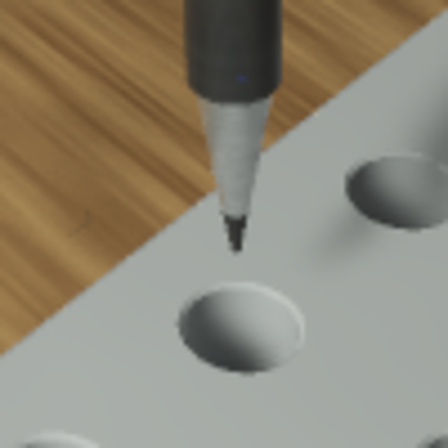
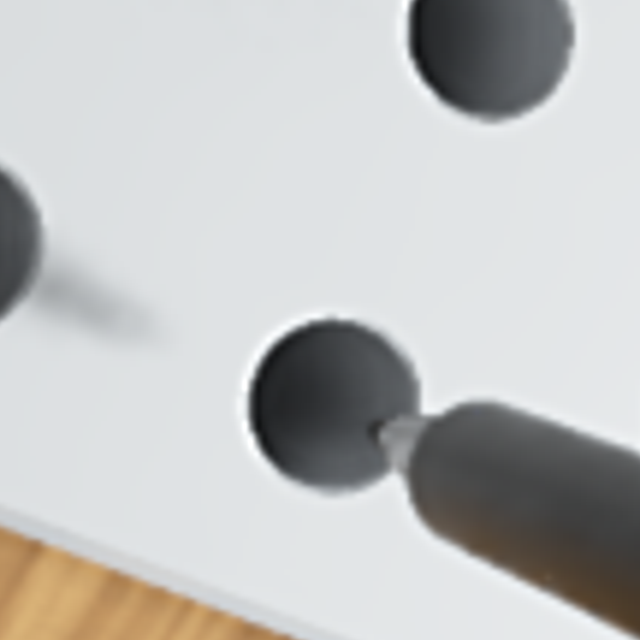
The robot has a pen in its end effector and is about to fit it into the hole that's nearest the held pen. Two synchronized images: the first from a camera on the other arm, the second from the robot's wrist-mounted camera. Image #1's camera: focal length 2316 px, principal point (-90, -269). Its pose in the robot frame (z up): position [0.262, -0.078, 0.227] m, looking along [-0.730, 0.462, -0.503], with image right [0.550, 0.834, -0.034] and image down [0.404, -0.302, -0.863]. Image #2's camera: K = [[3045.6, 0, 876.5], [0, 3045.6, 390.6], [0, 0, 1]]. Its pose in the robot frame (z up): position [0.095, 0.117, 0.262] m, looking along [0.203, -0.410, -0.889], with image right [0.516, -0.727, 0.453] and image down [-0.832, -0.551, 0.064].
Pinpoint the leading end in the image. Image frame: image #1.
(236, 249)
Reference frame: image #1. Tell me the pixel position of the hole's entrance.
(241, 326)
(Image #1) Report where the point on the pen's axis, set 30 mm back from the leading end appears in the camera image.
(232, 26)
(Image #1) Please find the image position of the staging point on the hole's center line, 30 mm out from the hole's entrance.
(252, 116)
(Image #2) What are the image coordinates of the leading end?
(374, 429)
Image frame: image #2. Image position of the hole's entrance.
(332, 404)
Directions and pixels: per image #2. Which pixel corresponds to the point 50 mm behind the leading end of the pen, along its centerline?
(627, 538)
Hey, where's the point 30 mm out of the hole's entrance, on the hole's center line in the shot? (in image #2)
(464, 434)
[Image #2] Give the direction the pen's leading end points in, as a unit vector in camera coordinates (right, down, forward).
[-0.44, -0.12, 0.89]
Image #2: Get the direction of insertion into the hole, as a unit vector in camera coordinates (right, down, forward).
[-0.45, -0.06, 0.89]
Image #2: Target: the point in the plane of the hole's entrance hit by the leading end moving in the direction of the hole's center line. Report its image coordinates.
(330, 418)
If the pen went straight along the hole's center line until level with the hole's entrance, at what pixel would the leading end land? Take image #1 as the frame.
(232, 322)
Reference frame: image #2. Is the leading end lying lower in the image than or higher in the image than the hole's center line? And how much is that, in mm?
Lower, 1.1 mm
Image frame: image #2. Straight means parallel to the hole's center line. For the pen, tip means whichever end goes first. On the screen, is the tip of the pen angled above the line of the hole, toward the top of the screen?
Yes
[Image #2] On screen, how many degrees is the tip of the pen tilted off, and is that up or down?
3.1°, up
